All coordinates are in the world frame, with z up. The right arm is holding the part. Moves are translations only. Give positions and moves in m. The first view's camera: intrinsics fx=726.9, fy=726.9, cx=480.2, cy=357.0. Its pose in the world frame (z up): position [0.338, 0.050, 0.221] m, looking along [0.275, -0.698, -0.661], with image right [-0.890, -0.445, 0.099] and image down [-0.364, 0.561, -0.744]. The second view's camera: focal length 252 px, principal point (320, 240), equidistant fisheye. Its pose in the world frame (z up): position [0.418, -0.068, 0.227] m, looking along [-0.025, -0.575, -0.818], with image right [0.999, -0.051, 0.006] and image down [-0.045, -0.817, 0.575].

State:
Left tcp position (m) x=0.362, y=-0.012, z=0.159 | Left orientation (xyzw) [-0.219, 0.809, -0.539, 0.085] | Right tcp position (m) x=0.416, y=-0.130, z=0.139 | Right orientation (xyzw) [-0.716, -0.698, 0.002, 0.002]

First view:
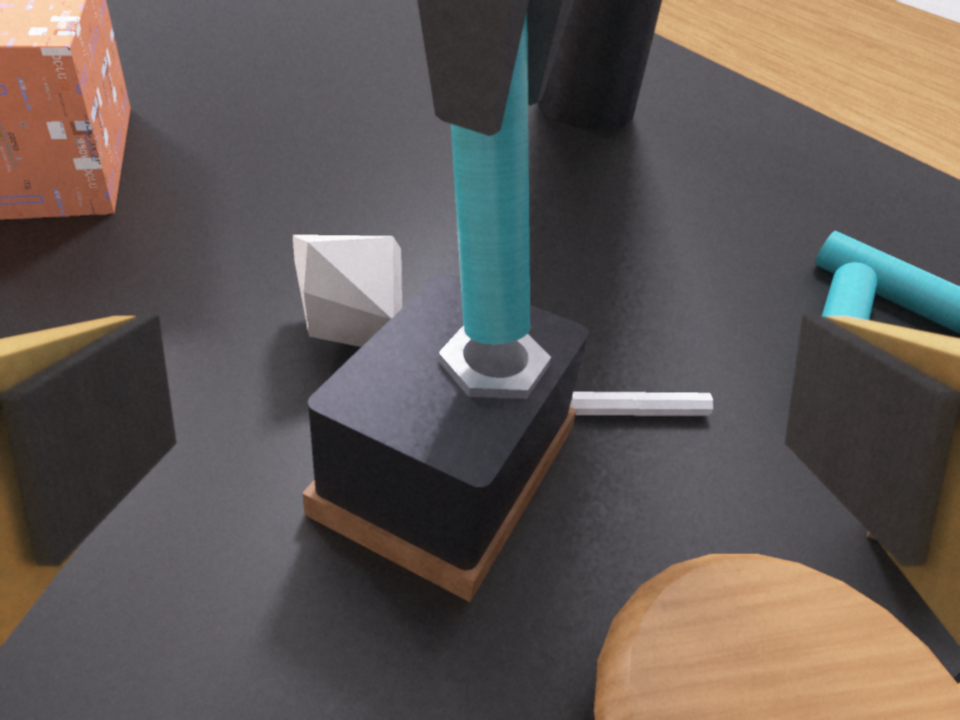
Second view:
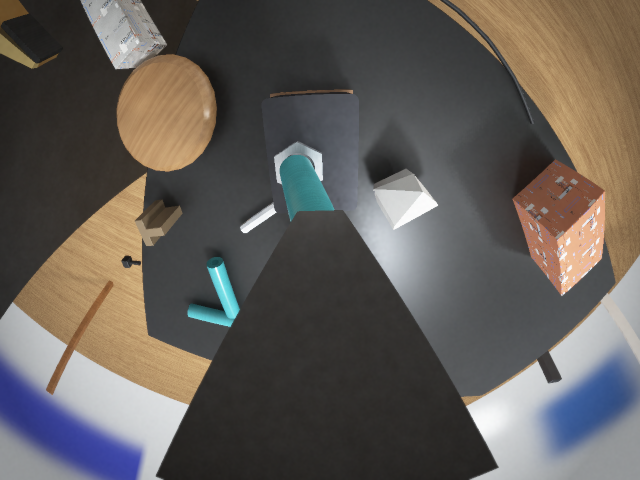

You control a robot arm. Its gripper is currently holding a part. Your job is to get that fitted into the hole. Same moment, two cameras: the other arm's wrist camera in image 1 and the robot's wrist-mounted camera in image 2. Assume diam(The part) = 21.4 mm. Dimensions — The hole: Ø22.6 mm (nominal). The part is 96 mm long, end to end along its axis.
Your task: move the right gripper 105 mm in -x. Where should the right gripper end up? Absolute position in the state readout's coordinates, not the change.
x=0.311, y=-0.130, z=0.139
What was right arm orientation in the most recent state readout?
[-0.716, -0.698, 0.002, 0.002]
